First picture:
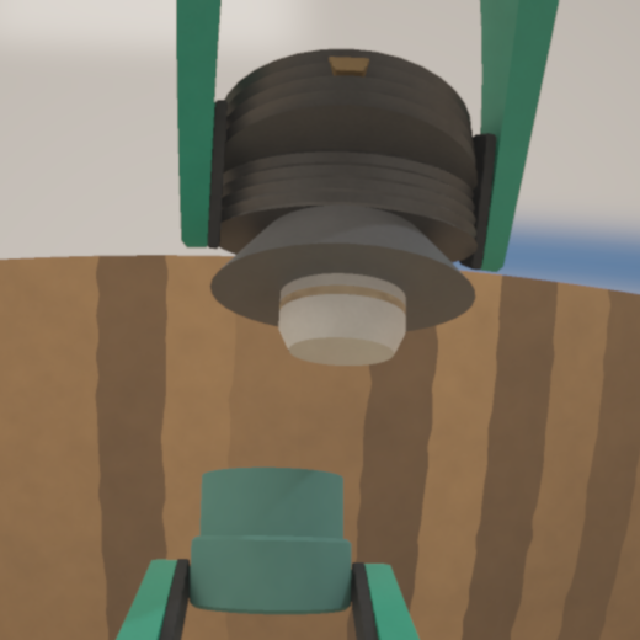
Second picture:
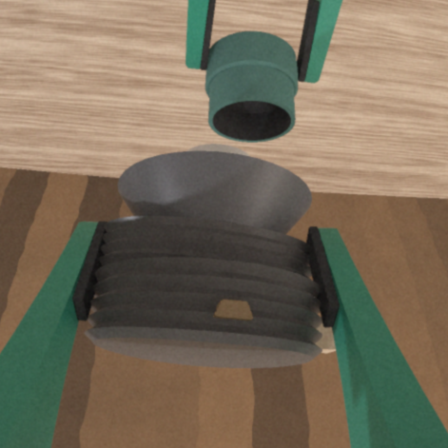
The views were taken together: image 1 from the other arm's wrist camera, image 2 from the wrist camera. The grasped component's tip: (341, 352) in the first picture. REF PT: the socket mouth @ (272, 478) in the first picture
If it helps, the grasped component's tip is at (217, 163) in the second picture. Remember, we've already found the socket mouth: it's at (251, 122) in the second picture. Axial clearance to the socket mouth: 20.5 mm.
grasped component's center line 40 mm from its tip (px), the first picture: (344, 158)
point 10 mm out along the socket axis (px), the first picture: (273, 425)
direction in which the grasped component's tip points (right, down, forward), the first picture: [-0.06, 0.99, -0.11]
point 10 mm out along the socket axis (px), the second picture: (251, 152)
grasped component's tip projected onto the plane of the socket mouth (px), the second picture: (219, 95)
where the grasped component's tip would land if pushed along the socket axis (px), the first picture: (342, 469)
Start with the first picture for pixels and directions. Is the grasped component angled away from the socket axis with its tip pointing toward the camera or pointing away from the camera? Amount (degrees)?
away, 5°
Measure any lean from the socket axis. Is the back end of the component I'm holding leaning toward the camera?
Yes.
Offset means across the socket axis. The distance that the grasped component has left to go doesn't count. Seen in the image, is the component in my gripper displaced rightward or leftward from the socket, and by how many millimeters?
Rightward, 12.2 mm
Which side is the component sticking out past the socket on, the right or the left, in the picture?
right
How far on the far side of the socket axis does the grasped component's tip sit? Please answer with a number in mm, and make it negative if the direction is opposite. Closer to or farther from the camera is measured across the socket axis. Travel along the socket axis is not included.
-11.7
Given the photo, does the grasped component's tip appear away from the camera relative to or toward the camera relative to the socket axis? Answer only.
toward
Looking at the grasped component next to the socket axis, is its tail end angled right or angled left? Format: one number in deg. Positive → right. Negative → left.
+2
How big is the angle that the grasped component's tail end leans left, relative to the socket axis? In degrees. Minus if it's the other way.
-2
